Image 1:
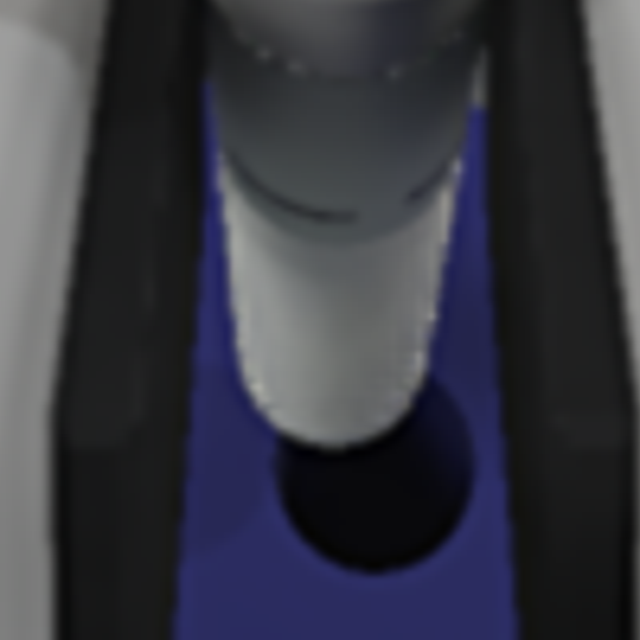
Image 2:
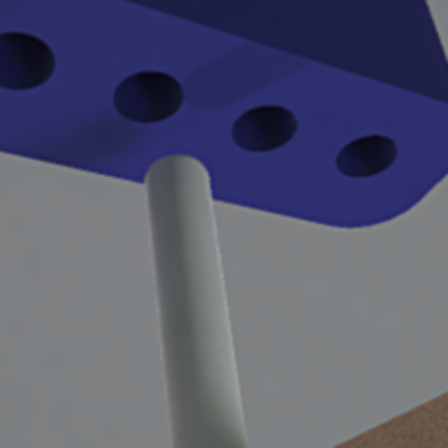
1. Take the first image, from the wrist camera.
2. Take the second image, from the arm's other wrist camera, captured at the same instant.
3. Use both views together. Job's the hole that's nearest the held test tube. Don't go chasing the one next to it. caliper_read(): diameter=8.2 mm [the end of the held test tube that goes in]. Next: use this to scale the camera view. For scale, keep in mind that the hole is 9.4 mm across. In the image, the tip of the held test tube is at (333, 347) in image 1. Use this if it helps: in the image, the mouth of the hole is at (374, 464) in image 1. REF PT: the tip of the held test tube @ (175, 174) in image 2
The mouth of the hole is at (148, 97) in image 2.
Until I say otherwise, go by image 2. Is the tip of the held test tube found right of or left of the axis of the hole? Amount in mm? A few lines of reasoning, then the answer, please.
Tip at (175, 174), hole at (148, 97)
Gap along the axis ≈ 10.9 mm
Pushed straight in, it lands at (167, 111)
Its miss has a component of 16.7 px right
Scale that way ≈ 7.54 px/mm
Offset = 16.7 / 7.54 = 2.2 mm
So: 2.2 mm right

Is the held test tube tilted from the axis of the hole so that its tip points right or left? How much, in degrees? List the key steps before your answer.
Tip at (175, 174)
30 mm back along its center line: (201, 381)
If it were straight, that would be at (203, 380)
The difference has a component of 2.5 px left
At about 8.93 px/mm, that's 2.5 / 8.93 = 0.3 mm
Its back end leans asin(0.3 / 30) = 1° that way, so its tip points right
So: 1° right
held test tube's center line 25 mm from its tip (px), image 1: (337, 221)
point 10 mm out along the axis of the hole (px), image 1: (376, 428)
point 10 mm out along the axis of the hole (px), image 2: (155, 155)
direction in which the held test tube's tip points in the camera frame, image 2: [-0.12, -0.85, 0.51]
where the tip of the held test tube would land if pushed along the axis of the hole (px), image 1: (333, 390)
